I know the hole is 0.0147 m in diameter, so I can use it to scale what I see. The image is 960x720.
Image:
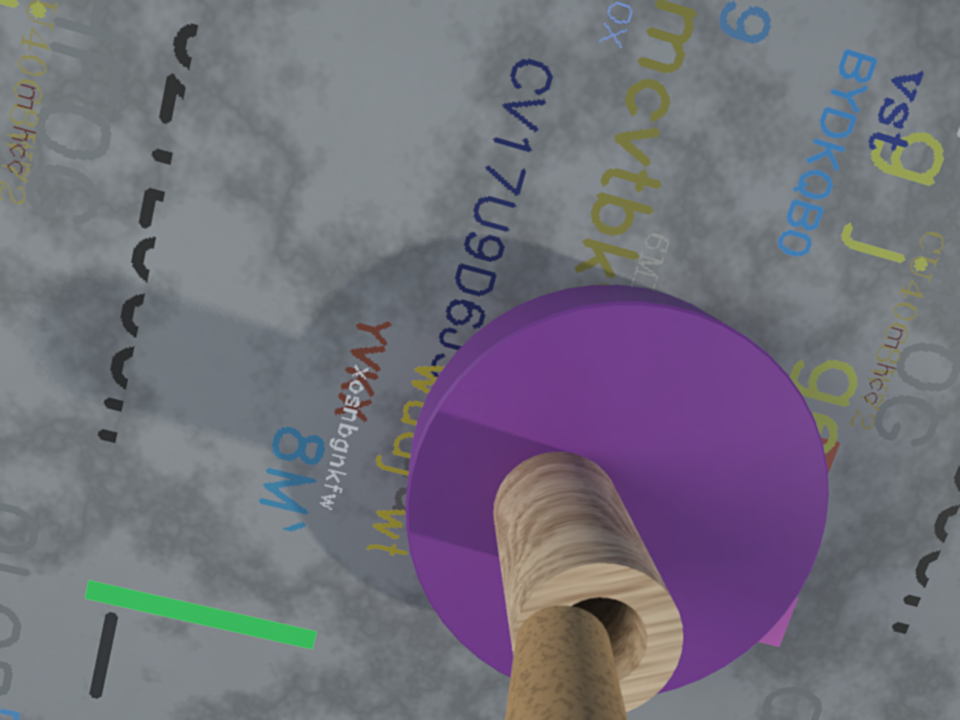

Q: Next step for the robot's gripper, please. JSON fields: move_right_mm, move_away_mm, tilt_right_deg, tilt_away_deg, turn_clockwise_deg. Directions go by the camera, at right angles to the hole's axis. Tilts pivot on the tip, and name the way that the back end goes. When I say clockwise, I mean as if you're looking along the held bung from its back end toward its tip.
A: {"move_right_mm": 4.8, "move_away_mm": 11.8, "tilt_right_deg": 6, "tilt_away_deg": -1, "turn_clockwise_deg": 0}
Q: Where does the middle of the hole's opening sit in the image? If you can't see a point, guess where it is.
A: [598, 642]
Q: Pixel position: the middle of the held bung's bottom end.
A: [562, 647]
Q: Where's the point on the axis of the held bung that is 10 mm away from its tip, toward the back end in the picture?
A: [564, 697]
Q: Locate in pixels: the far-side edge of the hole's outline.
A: [609, 684]
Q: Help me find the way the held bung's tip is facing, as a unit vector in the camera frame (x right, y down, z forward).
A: [0.06, -0.27, 0.96]
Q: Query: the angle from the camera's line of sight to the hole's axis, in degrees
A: 32°
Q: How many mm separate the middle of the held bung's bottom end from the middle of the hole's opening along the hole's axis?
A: 17.7 mm
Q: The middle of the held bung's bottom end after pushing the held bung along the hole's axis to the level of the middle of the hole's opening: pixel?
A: [546, 581]
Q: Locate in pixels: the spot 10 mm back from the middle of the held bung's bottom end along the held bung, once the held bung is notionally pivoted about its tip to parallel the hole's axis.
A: [574, 694]
